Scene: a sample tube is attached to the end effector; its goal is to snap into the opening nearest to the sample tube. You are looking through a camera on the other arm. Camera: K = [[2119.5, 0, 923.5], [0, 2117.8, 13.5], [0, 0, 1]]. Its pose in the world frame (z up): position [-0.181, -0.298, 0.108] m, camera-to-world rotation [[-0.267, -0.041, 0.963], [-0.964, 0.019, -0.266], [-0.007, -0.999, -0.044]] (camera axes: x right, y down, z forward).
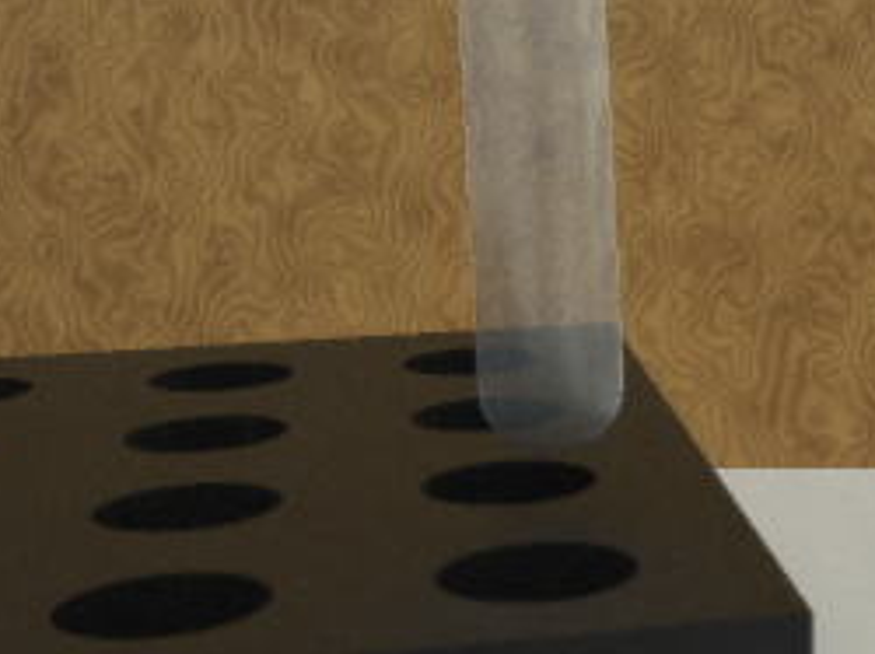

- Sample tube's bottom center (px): (554, 452)
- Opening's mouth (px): (509, 481)
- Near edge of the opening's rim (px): (509, 505)
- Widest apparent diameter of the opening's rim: 177 px
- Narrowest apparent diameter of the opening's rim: 45 px
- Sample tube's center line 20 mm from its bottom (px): (543, 230)
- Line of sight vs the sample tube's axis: 75°
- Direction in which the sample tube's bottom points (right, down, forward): [0.04, 1.00, 0.07]
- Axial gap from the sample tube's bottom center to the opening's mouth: 3 mm
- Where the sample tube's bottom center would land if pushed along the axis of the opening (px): (555, 488)
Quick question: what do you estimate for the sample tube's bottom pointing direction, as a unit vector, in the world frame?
[0.01, -0.04, -1.00]
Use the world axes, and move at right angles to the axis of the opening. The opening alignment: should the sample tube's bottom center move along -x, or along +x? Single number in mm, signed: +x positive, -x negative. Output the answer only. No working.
3
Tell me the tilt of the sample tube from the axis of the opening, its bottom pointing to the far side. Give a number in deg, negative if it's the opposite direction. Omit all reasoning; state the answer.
1
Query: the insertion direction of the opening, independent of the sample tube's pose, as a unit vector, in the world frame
[0.00, 0.00, -1.00]
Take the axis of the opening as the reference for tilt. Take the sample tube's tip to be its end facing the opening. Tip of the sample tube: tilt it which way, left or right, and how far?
2° to the left
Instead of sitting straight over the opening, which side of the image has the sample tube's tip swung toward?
Right
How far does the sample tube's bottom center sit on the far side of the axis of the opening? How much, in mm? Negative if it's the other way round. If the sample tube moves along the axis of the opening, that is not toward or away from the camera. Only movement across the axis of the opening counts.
-3
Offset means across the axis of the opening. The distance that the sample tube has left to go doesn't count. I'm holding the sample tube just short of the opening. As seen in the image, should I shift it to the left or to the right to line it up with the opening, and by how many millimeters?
To the left, 4 mm
